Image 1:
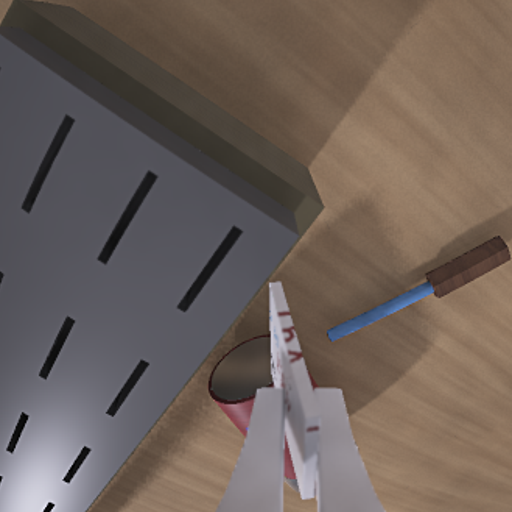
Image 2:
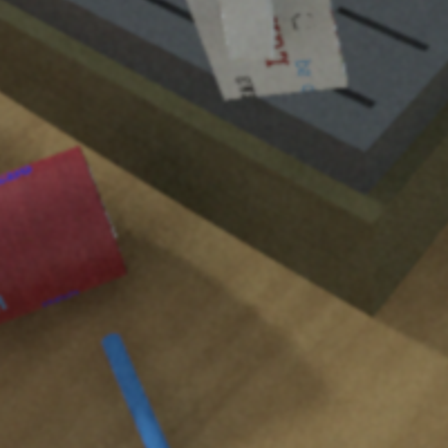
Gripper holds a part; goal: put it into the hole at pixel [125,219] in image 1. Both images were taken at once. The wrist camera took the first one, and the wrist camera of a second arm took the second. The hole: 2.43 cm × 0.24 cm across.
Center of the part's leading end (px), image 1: [275, 329]
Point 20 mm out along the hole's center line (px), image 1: [96, 262]
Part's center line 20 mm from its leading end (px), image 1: [294, 406]
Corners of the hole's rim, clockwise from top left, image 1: [148, 169], [158, 176], [105, 265], [96, 259]
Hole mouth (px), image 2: [381, 28]
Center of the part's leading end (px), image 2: [285, 89]
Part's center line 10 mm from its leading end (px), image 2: [275, 56]
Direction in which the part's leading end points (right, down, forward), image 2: [0.10, 0.56, 0.82]
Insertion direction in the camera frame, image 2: [-0.01, 0.66, 0.75]
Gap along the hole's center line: 12.1 mm
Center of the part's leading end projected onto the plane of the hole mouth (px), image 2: [289, 131]
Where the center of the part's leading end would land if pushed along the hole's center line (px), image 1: [272, 299]

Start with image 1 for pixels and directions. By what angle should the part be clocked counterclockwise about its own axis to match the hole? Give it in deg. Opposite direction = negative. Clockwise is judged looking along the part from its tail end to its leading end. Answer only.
-36

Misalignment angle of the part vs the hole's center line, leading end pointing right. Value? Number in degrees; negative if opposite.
-8

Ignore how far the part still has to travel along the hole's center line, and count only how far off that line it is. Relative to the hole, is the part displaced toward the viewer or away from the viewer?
Away from the viewer

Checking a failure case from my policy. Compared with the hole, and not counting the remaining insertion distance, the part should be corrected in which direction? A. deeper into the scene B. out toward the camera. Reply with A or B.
B

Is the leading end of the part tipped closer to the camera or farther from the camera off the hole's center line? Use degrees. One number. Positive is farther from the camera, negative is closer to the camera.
-5

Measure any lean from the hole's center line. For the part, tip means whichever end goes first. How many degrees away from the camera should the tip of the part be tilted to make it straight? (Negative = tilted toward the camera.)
5°

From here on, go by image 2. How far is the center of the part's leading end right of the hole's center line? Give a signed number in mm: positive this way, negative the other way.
-20.3

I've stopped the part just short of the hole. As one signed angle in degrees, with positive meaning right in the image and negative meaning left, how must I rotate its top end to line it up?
7°

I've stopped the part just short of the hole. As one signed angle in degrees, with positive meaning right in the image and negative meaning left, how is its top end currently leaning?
-7°
